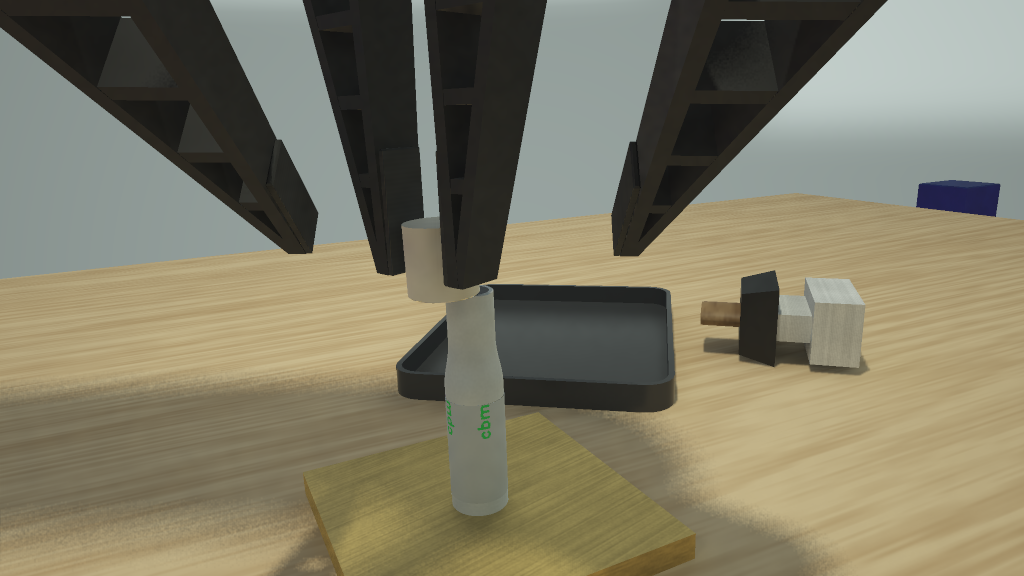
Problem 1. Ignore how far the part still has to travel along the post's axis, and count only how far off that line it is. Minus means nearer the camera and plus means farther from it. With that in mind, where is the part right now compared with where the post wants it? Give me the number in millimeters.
-2.6 mm
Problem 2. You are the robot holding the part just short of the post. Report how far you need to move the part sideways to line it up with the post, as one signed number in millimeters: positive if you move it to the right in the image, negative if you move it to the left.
+6.7 mm
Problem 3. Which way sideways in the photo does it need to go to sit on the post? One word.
right
